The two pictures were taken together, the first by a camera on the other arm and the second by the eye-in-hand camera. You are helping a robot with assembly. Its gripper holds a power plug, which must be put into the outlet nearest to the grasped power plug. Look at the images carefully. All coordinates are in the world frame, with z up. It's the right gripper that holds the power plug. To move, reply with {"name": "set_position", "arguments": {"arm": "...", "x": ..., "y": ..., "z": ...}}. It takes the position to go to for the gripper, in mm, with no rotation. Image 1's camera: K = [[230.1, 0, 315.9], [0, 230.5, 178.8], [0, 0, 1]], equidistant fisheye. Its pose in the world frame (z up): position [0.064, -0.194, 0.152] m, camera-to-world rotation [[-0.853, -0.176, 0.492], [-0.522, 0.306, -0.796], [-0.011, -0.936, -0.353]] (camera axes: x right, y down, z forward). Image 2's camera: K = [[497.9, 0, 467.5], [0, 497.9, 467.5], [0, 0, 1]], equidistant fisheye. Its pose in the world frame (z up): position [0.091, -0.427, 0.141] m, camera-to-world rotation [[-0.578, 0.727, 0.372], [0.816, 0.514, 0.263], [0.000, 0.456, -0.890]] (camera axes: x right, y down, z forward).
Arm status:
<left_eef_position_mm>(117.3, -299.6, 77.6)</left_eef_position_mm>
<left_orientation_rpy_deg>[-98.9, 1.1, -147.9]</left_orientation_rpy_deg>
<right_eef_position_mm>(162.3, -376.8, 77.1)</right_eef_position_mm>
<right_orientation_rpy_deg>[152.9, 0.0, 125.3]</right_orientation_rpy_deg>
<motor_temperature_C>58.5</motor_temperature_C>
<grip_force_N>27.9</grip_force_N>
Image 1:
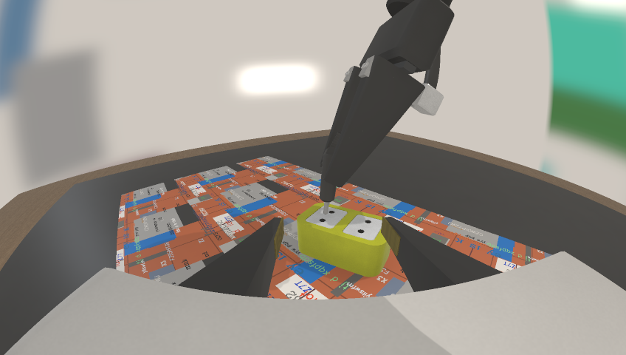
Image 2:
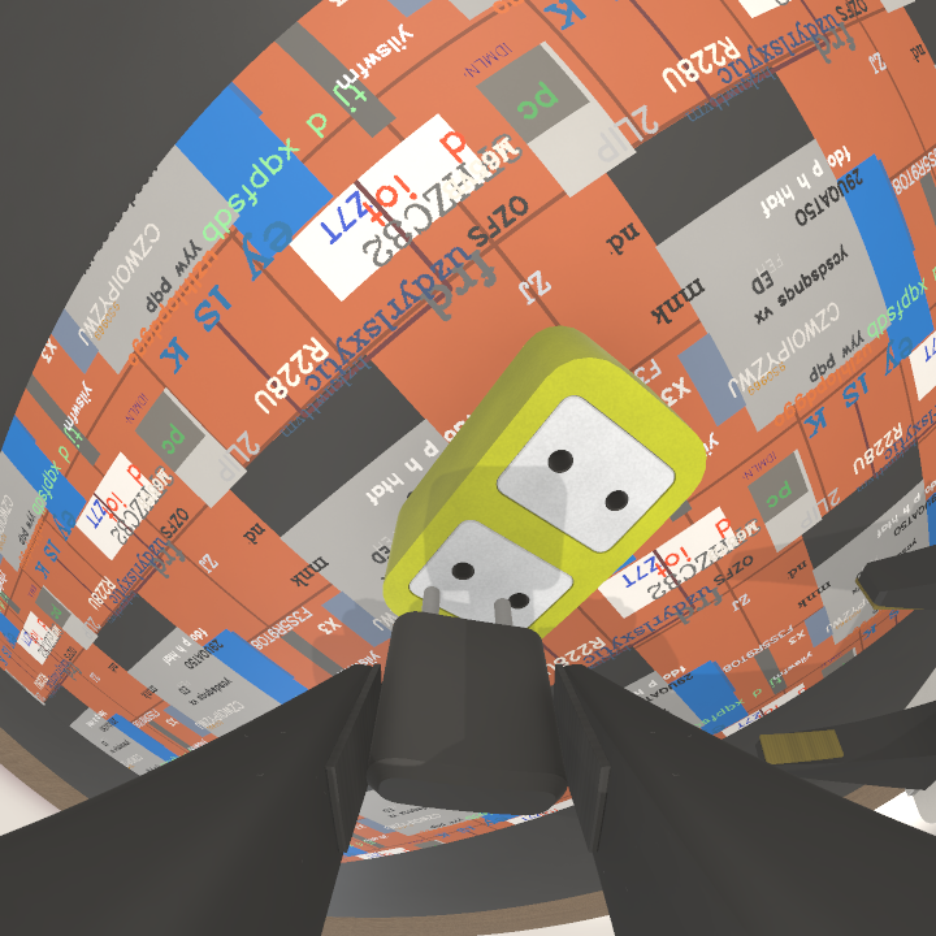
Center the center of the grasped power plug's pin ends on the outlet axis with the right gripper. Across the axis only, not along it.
{"name": "set_position", "arguments": {"arm": "right", "x": 158.4, "y": -371.5, "z": 77.1}}

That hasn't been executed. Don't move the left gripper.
{"name": "set_position", "arguments": {"arm": "left", "x": 117.3, "y": -299.6, "z": 77.6}}

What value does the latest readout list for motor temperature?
58.5 C
